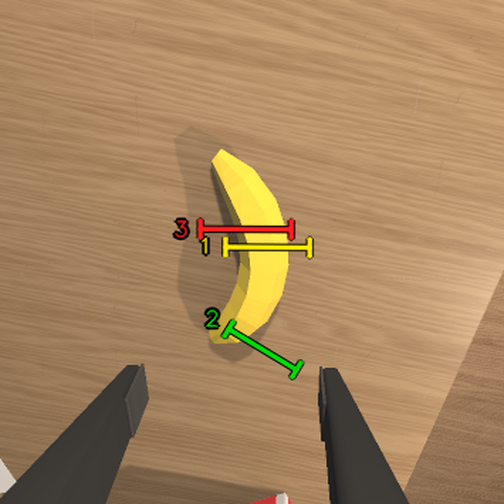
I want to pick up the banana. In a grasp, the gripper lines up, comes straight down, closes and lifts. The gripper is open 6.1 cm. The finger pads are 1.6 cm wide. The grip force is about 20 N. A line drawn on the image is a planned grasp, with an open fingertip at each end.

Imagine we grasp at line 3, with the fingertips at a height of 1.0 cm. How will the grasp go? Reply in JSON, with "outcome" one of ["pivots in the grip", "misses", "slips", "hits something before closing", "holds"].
{"outcome": "holds"}
